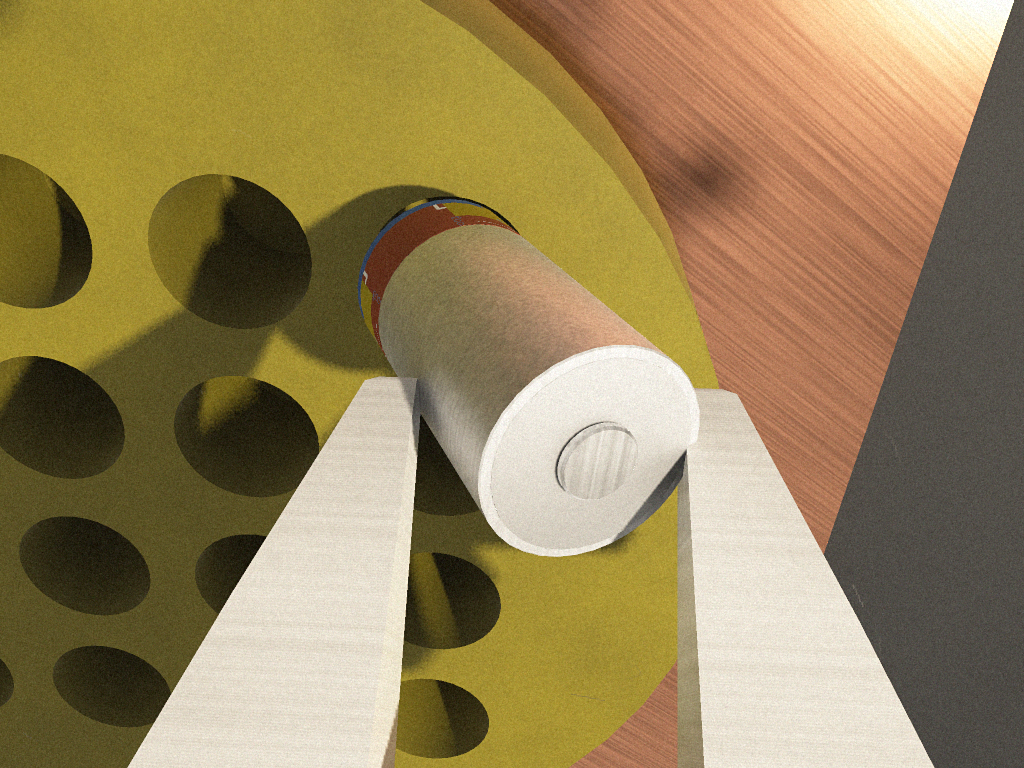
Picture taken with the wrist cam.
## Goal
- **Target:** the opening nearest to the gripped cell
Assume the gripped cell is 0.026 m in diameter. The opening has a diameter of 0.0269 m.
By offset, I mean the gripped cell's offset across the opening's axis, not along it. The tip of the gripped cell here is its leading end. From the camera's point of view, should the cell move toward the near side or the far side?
Toward the far side.
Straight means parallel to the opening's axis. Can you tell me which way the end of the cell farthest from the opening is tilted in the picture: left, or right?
Right
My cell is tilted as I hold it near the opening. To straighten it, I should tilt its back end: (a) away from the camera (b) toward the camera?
a
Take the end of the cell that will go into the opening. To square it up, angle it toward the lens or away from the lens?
Toward the lens
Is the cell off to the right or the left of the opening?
It's off to the left.
